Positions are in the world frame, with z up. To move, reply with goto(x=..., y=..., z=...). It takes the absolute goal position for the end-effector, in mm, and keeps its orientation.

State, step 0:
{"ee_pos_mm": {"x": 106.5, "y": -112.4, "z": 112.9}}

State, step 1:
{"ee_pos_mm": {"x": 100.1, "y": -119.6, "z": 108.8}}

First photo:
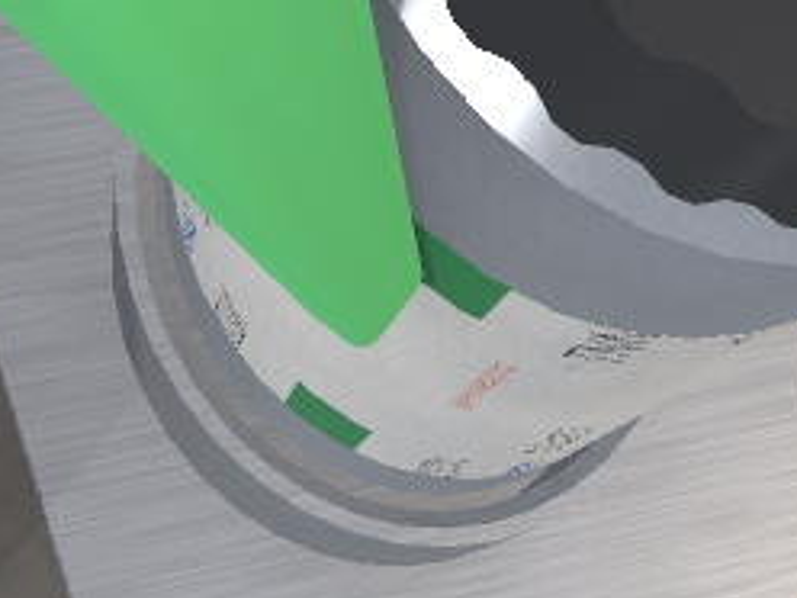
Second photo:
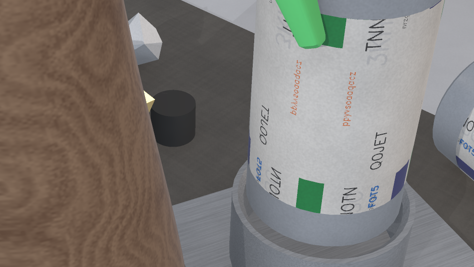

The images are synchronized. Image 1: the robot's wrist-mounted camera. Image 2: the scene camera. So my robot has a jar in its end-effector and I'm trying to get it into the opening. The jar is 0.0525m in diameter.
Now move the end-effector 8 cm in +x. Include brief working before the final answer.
Now at {"x": 100.1, "y": -119.6, "z": 108.8}
Move by {"x": 80.0, "y": 0.0, "z": 0.0}
x: 100.1 + 80.0 = 180.1
y: -119.6 + 0.0 = -119.6
z: 108.8 + 0.0 = 108.8
Answer: goto(x=180.1, y=-119.6, z=108.8)
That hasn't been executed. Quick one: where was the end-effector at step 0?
{"x": 106.5, "y": -112.4, "z": 112.9}
